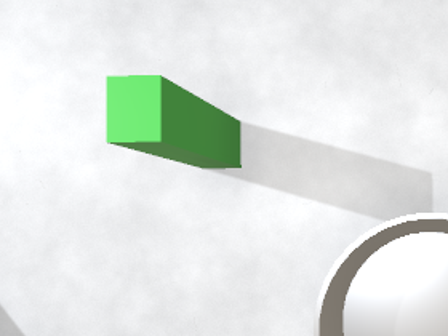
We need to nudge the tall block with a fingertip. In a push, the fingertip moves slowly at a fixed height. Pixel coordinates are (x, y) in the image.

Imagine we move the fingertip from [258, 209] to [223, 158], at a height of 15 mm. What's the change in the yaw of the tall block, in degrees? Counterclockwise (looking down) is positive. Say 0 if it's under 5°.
0
